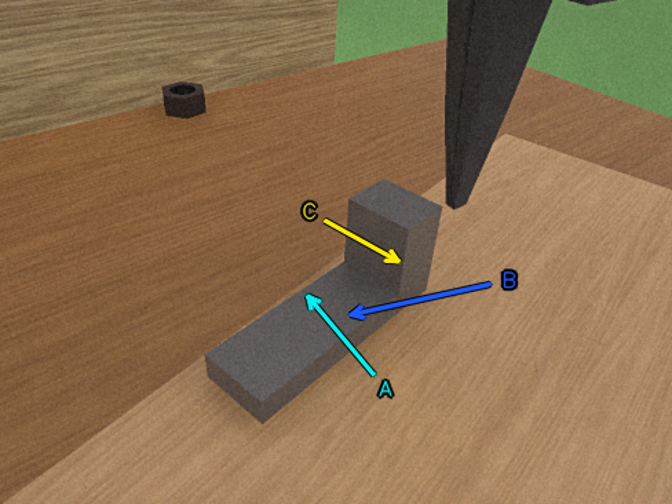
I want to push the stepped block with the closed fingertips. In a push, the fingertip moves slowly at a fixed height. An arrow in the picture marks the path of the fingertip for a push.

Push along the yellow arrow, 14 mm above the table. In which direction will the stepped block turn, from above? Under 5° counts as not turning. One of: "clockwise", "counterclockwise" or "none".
clockwise
